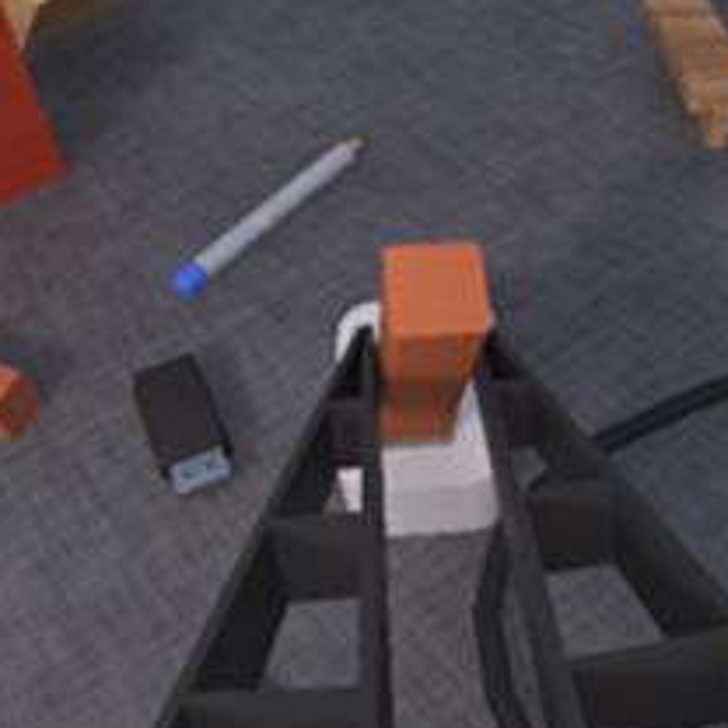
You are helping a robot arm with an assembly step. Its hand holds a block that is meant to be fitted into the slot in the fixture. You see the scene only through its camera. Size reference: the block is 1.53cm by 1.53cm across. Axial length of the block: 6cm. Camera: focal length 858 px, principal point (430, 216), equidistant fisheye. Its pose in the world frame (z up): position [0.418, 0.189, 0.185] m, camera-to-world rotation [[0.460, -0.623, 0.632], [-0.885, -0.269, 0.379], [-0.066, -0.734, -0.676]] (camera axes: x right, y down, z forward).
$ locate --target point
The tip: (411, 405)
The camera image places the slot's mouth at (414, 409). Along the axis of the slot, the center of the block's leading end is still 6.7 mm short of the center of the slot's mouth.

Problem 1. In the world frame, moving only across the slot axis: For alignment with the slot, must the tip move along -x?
No
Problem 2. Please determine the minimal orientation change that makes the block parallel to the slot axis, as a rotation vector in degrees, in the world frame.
[-16, 12, 0]
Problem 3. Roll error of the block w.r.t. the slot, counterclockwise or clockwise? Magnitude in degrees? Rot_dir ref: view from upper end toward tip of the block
3° counterclockwise
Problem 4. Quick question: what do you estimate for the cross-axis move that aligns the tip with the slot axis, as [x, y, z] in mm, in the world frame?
[3.2, 1.6, 0.0]
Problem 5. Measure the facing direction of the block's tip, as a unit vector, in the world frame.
[0.20, 0.27, -0.94]
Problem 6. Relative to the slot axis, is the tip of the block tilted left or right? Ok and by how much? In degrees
6° left
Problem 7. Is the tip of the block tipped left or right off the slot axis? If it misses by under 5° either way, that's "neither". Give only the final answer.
Left
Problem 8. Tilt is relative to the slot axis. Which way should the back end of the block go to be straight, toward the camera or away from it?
Away from the camera, by 18°.
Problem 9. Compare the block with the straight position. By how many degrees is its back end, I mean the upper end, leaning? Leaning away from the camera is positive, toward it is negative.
-18°
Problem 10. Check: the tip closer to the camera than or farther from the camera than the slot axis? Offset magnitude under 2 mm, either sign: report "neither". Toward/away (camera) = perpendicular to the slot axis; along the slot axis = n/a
Closer
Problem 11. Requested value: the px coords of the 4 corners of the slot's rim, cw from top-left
(375, 380), (451, 375), (455, 439), (375, 444)
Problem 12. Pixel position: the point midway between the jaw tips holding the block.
(421, 345)
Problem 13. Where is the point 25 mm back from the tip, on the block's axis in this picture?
(419, 366)
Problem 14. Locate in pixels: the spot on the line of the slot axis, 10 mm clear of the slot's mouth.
(410, 383)
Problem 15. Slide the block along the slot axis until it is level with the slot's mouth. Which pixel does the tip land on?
(414, 422)
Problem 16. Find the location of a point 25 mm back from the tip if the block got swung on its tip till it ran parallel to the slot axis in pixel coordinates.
(401, 332)
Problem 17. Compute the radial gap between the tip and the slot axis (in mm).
4
